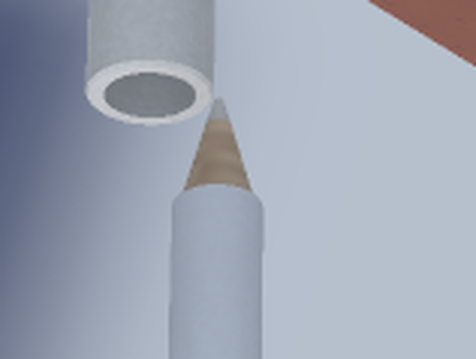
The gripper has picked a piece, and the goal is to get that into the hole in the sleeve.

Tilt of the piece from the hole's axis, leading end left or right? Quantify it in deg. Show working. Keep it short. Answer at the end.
Leading end at x=218, y=99
20 mm back along its center line: x=216, y=271
If it were straight, that would be at x=218, y=277
The difference has a component of 2.1 px left
At about 10.12 px/mm, that's 2.1 / 10.12 = 0.2 mm
Its rear end leans asin(0.2 / 20) = 1° that way, so its leading end points right
Answer: 1° right
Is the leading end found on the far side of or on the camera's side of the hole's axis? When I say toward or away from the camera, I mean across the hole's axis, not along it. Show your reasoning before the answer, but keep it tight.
Leading end at x=218, y=99, hole at x=149, y=95
Gap along the axis ≈ 1.2 mm
Pushed straight in, it lands at x=218, y=89
Its miss has a component of 6.9 px towards the camera
Scale that way ≈ 4.74 px/mm
Offset = 6.9 / 4.74 = 1.5 mm
Answer: Camera's side
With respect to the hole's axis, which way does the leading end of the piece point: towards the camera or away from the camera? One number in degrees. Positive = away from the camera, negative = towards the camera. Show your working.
If it were straight, the piece would be seen about 61° from end-on
It's seen about 57° from end-on
Its rear end leans 61 - 57 = 4° towards the camera, so its leading end points away from the camera
Answer: 4
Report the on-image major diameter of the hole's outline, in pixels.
93
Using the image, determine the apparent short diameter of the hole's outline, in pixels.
45
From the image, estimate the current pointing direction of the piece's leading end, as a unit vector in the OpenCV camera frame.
[0.03, -0.88, 0.47]
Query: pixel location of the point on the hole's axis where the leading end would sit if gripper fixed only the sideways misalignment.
x=149, y=106
